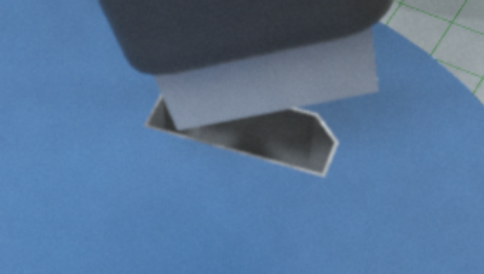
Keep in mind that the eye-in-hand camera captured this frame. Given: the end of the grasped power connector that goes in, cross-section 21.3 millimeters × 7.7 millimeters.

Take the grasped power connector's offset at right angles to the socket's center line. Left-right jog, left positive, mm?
3.0 mm

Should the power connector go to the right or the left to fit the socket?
It should go to the left.

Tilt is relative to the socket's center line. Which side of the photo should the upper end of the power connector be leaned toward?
The right.

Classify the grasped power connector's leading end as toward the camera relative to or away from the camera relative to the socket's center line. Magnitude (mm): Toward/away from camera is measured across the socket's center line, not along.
4.6 mm toward

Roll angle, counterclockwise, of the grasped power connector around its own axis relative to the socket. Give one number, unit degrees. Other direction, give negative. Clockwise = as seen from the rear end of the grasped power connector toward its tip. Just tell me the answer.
20

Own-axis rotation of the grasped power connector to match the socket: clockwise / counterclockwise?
clockwise

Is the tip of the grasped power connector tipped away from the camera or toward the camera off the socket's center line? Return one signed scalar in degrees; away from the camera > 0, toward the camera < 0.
6

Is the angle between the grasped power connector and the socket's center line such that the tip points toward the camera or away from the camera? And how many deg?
6° away

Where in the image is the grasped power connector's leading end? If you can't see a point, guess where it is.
(274, 84)

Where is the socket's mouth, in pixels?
(245, 124)

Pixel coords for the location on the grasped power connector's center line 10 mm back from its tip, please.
(254, 10)

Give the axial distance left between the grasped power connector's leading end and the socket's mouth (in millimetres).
10.6

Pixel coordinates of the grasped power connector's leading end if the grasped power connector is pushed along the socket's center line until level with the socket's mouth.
(268, 154)
